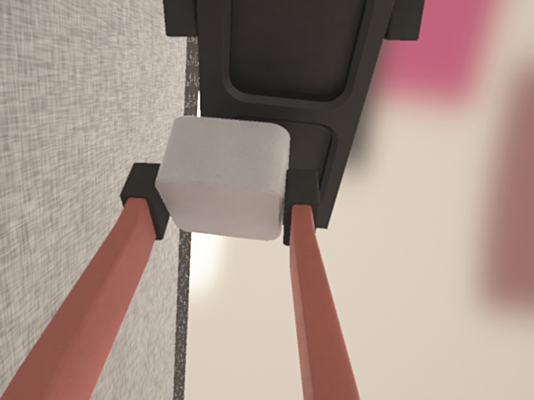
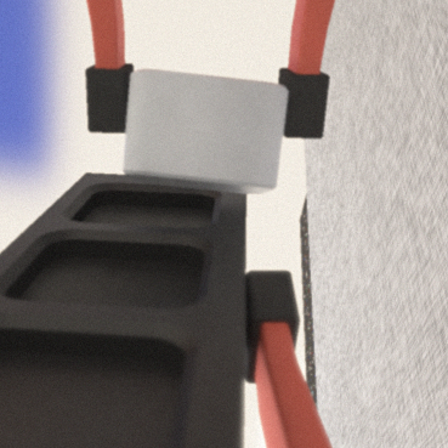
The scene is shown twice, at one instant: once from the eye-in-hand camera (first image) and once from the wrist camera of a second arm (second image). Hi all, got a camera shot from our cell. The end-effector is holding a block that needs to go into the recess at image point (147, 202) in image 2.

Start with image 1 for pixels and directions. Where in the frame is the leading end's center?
x=234, y=152
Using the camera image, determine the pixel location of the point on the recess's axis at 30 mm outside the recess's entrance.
x=273, y=222
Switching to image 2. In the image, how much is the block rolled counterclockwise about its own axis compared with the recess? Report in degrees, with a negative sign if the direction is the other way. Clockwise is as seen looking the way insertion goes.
5
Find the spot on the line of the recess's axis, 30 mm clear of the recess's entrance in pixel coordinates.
x=146, y=96
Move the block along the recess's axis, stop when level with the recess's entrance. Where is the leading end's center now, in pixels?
x=197, y=217
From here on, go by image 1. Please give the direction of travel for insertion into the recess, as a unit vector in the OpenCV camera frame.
[0.05, -0.70, 0.71]
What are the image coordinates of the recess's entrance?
x=276, y=166
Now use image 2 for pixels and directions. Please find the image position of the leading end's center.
x=198, y=185
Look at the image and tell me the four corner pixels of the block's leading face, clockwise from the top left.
x=123, y=172, x=276, y=189, x=257, y=195, x=135, y=182
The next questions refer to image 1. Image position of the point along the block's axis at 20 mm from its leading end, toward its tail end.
x=224, y=202
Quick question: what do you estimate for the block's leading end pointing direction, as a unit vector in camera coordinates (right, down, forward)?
[0.12, -0.88, 0.46]
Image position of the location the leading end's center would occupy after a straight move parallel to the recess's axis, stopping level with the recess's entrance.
x=237, y=137
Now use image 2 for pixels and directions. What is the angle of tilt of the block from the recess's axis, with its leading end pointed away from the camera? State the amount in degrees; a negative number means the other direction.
-17
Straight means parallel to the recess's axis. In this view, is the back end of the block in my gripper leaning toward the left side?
No
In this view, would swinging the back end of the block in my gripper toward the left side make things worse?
No
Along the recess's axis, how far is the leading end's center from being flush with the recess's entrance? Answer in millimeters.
9 mm
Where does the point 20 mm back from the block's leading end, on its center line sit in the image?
x=206, y=109
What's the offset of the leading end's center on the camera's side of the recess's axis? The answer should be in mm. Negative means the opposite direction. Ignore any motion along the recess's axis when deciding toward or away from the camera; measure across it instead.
13
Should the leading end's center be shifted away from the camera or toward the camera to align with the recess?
away
